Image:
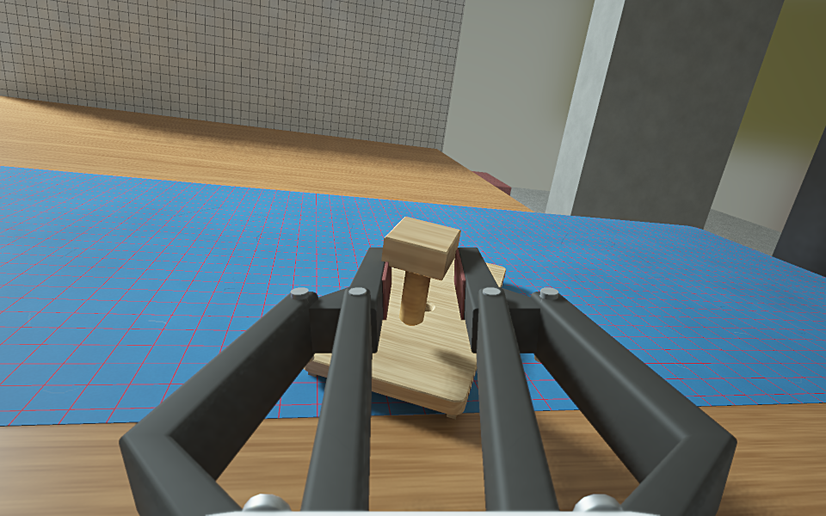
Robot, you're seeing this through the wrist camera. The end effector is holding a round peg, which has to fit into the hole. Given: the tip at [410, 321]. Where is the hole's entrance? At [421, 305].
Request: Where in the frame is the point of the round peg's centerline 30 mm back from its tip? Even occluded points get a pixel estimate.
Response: [422, 248]
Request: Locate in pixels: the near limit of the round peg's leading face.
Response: [410, 325]
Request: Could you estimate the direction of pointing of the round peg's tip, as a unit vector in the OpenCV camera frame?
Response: [-0.14, 0.89, 0.44]
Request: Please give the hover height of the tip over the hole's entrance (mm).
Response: 7 mm
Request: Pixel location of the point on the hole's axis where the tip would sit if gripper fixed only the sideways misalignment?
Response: [423, 290]
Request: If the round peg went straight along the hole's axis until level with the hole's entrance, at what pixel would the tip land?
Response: [408, 337]
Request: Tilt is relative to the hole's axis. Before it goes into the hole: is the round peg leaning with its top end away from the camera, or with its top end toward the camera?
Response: toward
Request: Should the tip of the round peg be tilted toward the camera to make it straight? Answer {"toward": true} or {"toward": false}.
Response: {"toward": true}
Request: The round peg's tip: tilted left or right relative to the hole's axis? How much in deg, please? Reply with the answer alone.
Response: 0°
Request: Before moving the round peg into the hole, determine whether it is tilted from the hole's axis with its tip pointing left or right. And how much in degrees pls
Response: 0°
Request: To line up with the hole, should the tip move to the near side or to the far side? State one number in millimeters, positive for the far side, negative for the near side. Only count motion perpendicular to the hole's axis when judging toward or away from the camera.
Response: 30
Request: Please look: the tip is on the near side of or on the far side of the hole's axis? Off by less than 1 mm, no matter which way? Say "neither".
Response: Near side
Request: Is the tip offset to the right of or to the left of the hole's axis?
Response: Left
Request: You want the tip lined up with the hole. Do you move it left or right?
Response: Right
